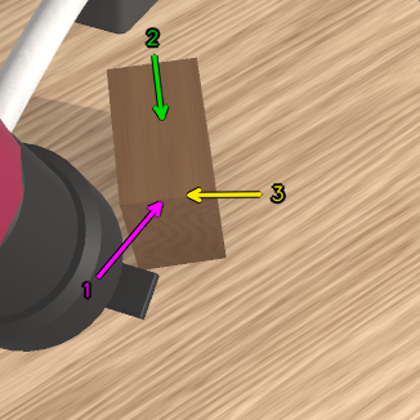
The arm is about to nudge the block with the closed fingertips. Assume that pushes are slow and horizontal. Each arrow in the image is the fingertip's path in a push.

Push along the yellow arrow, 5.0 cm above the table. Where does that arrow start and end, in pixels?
From [259, 194] to [189, 195]

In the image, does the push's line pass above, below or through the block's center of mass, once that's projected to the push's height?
Below it

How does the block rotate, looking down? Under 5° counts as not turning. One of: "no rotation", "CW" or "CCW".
CW
